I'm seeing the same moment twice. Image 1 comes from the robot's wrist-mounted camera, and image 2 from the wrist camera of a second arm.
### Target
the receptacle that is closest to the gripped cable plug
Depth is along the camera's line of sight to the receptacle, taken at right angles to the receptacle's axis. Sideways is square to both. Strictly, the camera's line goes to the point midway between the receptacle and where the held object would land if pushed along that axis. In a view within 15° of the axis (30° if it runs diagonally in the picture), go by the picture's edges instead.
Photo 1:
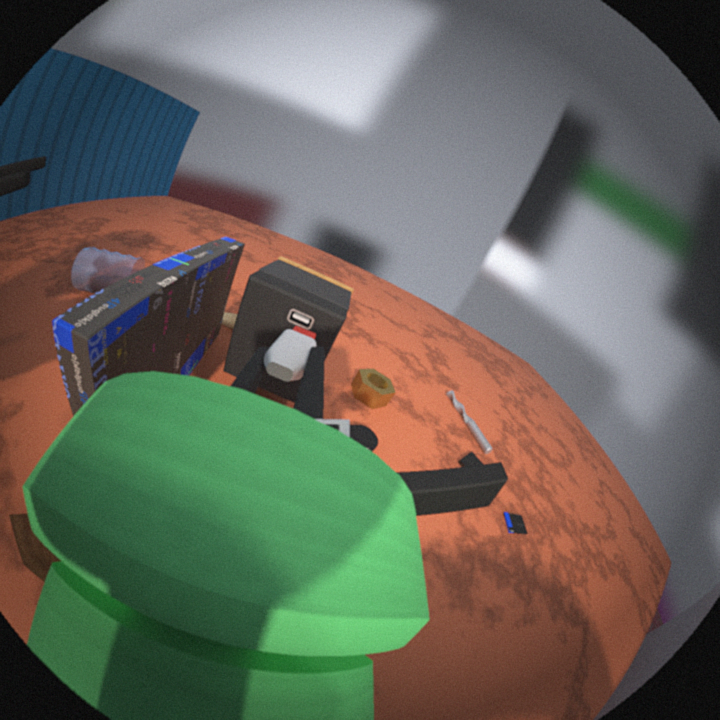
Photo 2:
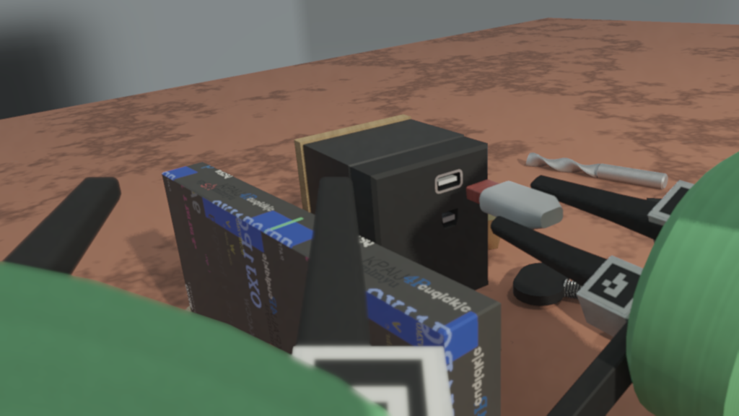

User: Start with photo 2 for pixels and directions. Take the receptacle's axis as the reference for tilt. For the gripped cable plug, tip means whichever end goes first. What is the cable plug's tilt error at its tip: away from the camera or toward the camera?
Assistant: The tip is off by 4° away from the camera.
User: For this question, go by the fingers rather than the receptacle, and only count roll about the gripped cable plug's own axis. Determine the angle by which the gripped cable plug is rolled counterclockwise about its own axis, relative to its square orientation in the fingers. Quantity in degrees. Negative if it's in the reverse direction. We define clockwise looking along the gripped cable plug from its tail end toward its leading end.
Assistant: -23
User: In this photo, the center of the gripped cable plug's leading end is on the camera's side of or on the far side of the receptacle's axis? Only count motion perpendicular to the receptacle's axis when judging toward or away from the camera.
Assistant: Far side
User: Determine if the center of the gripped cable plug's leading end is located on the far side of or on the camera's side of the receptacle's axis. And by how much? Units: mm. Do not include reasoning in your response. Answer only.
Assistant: Far side, 5 mm
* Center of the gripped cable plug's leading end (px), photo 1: (304, 334)
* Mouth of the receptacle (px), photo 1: (300, 319)
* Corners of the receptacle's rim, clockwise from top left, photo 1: (292, 310), (312, 319), (308, 328), (288, 319)
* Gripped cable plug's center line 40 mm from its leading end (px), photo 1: (280, 370)
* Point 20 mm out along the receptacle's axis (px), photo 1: (291, 333)
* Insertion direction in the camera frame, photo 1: [0.03, -0.48, 0.88]
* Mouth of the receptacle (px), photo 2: (448, 181)
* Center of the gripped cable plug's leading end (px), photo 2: (477, 189)
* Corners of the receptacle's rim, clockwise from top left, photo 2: (436, 178), (460, 171), (460, 184), (437, 192)
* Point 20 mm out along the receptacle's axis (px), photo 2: (481, 194)
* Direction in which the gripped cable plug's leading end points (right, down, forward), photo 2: [-0.48, -0.26, 0.84]
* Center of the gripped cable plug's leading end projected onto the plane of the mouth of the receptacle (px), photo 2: (459, 181)
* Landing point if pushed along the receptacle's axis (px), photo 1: (308, 325)
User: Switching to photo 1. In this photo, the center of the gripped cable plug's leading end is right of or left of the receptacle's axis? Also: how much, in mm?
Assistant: Right, 6 mm
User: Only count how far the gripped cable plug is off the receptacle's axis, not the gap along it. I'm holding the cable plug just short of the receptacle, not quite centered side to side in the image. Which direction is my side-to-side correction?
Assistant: Leftward.
